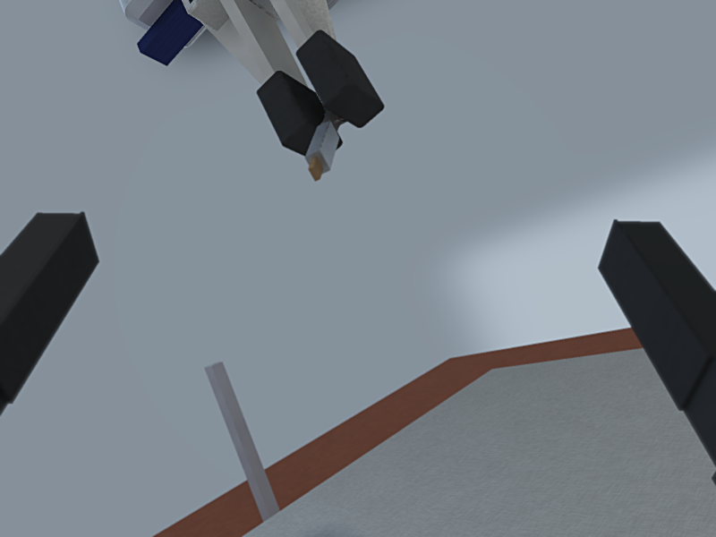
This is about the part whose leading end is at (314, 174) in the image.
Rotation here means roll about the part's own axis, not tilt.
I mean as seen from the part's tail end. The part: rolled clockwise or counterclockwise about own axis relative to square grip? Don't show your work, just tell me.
counterclockwise
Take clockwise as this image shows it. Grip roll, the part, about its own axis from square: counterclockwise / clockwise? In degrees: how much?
clockwise, 15.6°
